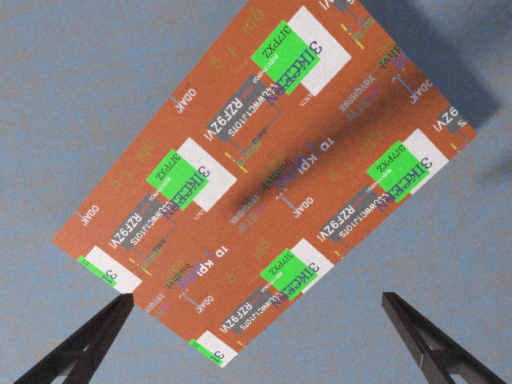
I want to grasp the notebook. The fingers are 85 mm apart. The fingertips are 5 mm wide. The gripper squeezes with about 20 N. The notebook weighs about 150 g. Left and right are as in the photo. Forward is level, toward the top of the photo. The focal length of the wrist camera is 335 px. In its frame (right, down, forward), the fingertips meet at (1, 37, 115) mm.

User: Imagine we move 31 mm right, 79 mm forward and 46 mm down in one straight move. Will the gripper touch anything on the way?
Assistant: Yes
